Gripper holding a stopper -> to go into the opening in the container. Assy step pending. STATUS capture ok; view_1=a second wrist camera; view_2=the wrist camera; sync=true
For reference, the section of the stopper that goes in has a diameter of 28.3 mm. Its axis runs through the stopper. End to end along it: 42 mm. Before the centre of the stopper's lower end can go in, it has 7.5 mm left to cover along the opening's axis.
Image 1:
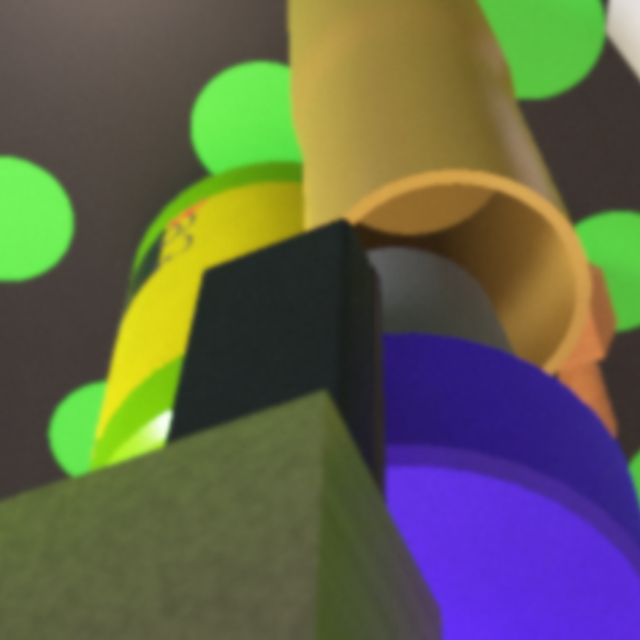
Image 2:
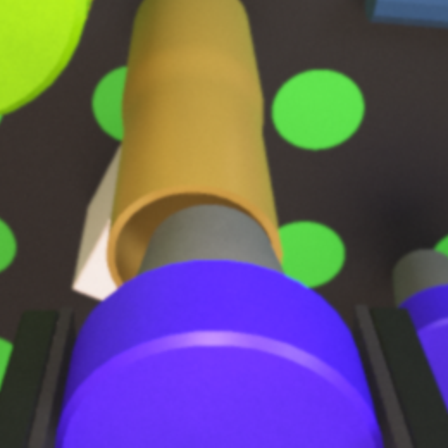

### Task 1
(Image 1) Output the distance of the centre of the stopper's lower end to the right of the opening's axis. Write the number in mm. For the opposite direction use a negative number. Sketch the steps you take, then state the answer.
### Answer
Leading end at [397, 335], opening at [449, 298]
Gap along the axis ≈ 7.5 mm
Pushed straight in, it lands at [391, 297]
Its miss has a component of 56.5 px to the left
Scale that way ≈ 8.78 px/mm
Offset = 56.5 / 8.78 = 6.4 mm
Answer: -6.4
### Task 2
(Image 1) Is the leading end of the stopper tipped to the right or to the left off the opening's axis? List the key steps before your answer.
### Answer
Leading end at [397, 335]
20 mm back along its center line: [403, 466]
If it were straight, that would be at [417, 461]
The difference has a component of 14.6 px to the left
At about 10.82 px/mm, that's 14.6 / 10.82 = 1.3 mm
Its tail end leans asin(1.3 / 20) = 4° that way, so its leading end points to the right
Answer: right
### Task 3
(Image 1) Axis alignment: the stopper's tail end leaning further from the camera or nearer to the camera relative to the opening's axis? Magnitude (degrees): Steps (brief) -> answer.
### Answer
Leading end at [397, 335]
20 mm back along its center line: [403, 466]
If it were straight, that would be at [417, 461]
The difference has a component of 3.0 px further from the camera
At about 9.05 px/mm, that's 3.0 / 9.05 = 0.3 mm
Its tail end leans asin(0.3 / 20) = 1° that way, so its leading end points nearer to the camera
Answer: 1° further
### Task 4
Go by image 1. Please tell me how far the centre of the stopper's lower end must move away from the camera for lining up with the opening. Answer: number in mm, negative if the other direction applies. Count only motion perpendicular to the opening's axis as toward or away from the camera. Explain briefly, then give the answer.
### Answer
Image 1: leading end at [397, 335], opening at [449, 298]
Image 2: leading end at [209, 259], opening at [193, 258]
Let g be the gap along the axis, d the offset away from image 1's camera, and s the offset to the right in image 1
s ≈ -6.4 mm
In image 1 it looks 2.6 mm out along the axis: 0.54 g + 0.84 d + 0.03 s = 2.6
In image 2 it looks 0.2 mm out along the axis: 0.64 g - 0.15 d + 0.75 s = 0.2
Solving: g = 7.5 mm, d = -1.5 mm
Answer: 1.5
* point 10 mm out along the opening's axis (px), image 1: [461, 350]
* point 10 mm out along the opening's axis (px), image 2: [193, 297]
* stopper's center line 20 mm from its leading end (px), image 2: [212, 343]
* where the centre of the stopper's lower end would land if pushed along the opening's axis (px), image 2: [208, 231]
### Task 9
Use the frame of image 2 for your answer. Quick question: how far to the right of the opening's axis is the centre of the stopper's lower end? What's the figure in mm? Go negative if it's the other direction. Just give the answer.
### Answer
2.8
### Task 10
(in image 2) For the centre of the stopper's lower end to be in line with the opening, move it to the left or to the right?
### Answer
left
